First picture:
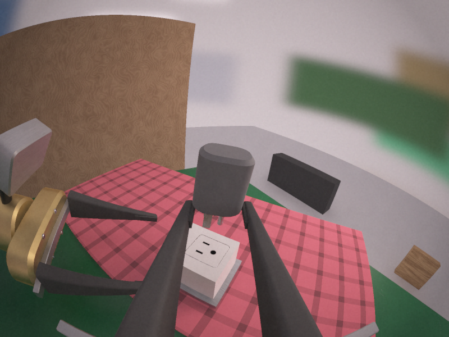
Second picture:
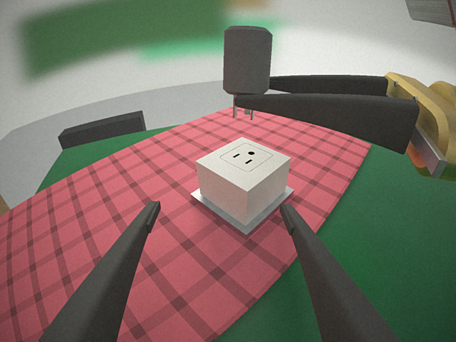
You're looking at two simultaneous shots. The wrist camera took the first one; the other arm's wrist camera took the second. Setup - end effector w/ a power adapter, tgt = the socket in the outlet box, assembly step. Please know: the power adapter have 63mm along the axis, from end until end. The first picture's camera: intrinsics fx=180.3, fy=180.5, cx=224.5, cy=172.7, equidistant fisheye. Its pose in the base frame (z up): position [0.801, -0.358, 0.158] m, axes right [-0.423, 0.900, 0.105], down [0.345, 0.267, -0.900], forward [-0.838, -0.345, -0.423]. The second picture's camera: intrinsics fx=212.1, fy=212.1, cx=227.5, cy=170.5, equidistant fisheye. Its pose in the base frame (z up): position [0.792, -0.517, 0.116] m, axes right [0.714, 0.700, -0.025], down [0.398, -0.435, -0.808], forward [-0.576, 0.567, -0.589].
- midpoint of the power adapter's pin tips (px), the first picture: [212, 223]
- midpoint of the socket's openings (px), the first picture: [207, 249]
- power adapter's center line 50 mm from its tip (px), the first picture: [224, 168]
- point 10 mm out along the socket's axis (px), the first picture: [208, 242]
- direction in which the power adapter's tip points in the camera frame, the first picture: [-0.19, 0.88, 0.44]
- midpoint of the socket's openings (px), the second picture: [246, 156]
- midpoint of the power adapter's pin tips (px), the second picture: [245, 116]
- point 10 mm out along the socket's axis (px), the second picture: [246, 144]
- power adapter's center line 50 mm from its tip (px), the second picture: [248, 47]
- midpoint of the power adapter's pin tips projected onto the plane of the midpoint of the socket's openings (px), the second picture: [244, 153]
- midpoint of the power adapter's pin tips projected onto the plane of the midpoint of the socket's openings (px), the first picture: [210, 248]
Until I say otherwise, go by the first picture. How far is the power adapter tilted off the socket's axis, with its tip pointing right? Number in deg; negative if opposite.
-5
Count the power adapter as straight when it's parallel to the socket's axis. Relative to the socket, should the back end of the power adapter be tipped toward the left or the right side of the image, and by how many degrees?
Toward the left side, 5 degrees
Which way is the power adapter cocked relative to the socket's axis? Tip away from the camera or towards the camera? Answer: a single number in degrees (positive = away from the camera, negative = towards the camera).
+1
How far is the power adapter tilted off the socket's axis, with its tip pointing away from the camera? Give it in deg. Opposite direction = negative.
+1
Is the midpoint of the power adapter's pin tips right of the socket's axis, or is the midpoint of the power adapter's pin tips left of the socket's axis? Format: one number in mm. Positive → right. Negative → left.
+2.6
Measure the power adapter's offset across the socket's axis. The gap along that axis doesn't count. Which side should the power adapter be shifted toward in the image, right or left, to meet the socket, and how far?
Left, 2.6 mm
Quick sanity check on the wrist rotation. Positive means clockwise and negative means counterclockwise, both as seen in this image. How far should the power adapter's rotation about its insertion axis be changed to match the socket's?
27°
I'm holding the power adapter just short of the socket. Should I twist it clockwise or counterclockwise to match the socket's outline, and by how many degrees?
Clockwise, 27 degrees.
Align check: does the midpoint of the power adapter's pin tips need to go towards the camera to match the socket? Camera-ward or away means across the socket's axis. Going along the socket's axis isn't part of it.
yes
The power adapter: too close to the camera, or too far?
Too far
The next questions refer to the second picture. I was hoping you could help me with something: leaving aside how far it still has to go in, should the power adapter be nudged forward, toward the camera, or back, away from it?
forward
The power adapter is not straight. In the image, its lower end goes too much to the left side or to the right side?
left
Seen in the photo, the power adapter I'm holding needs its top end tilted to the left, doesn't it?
Yes
